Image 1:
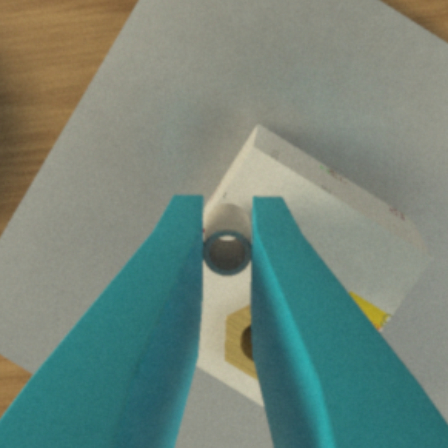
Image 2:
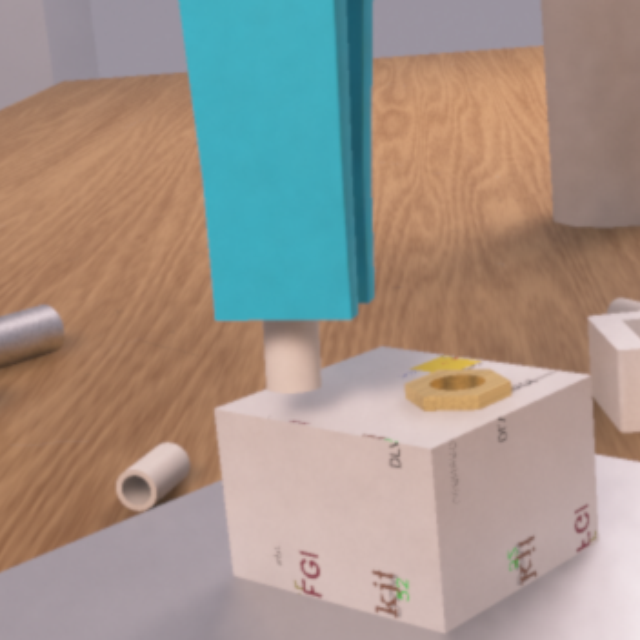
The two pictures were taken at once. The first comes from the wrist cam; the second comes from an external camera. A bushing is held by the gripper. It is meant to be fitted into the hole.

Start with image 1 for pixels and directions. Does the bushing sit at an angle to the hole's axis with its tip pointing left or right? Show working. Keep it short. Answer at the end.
Tip at (227, 224)
10 mm back along its center line: (227, 240)
If it were straight, that would be at (224, 238)
The difference has a component of 3.5 px right
At about 5.15 px/mm, that's 3.5 / 5.15 = 0.7 mm
Its tail end leans asin(0.7 / 10) = 4° that way, so its tip points left
Final answer: Left

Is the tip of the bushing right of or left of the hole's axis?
Left

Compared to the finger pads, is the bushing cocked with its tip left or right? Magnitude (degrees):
0°

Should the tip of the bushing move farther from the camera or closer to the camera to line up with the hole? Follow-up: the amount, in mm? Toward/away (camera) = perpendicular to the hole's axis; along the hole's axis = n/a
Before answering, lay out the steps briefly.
Image 1: tip at (227, 224), hole at (262, 342)
Image 2: tip at (294, 386), hole at (457, 382)
Let g be the gap along the axis, d the offset away from image 1's camera, and s the offset to the right in image 1
s ≈ -10.6 mm
In image 1 it looks -23.0 mm out along the axis: 0.4 g + 0.92 d + 0.07 s = -23.0
In image 2 it looks 1.2 mm out along the axis: 0.96 g - 0.07 d + 0.27 s = 1.2
Solving: g = 2.4 mm, d = -25.2 mm
Final answer: Farther, 25.2 mm

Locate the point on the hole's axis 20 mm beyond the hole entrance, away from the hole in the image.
(259, 385)

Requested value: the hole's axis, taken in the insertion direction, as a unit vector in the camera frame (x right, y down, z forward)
[0.08, -0.18, 0.98]

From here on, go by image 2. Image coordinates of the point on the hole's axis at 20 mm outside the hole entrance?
(449, 266)

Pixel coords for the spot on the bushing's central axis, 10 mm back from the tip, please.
(291, 328)

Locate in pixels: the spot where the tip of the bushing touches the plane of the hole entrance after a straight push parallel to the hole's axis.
(295, 400)

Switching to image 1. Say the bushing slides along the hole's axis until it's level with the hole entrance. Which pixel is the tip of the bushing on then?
(228, 221)

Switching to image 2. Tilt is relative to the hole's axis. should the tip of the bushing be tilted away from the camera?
yes

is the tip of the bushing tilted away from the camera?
no
